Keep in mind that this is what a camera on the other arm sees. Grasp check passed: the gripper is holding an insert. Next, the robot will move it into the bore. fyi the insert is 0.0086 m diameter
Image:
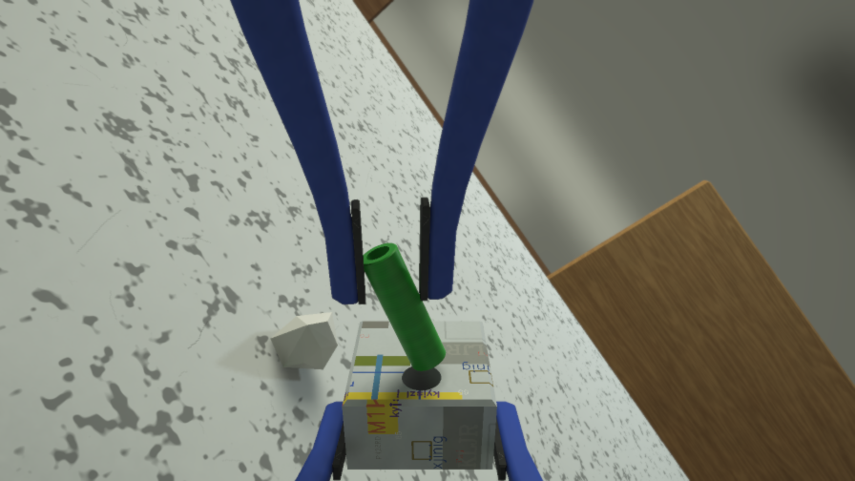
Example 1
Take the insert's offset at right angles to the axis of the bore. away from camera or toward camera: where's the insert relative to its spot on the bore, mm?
away from camera, 3.4 mm
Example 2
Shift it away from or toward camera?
Toward
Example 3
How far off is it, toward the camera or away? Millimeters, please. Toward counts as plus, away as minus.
-3.4 mm
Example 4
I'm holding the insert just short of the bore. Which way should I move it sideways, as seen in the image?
Left.
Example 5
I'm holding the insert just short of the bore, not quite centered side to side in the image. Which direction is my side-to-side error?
Rightward.
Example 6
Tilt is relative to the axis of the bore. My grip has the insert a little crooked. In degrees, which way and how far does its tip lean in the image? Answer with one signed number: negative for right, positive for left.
-21.5°
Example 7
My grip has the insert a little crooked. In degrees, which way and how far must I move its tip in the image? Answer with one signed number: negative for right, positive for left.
21.5°
